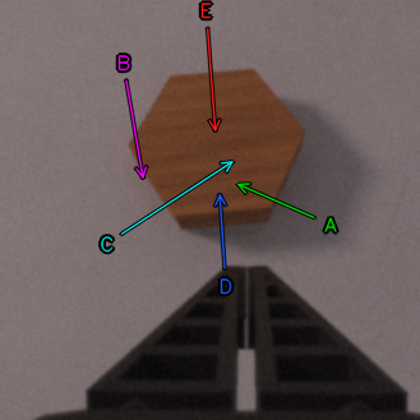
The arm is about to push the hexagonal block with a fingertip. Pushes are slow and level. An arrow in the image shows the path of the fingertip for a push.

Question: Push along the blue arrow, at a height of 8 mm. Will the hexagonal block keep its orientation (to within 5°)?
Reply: Yes
